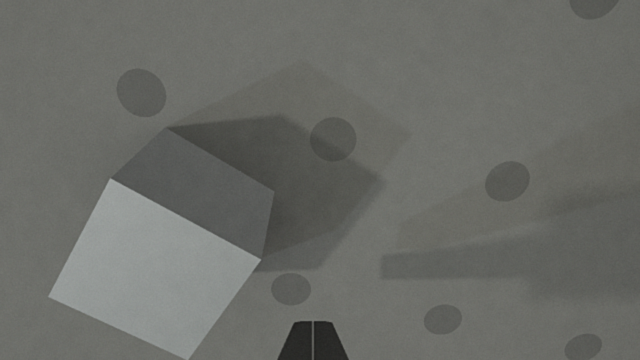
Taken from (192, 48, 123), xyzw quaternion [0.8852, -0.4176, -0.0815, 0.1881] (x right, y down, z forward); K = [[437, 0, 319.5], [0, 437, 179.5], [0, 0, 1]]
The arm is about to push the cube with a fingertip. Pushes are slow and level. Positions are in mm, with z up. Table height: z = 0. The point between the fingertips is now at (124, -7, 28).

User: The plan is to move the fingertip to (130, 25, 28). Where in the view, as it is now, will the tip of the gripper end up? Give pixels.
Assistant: (230, 254)

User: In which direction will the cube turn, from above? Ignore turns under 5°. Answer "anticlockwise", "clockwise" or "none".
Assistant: anticlockwise

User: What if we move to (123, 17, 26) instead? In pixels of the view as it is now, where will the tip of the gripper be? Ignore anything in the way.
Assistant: (241, 283)
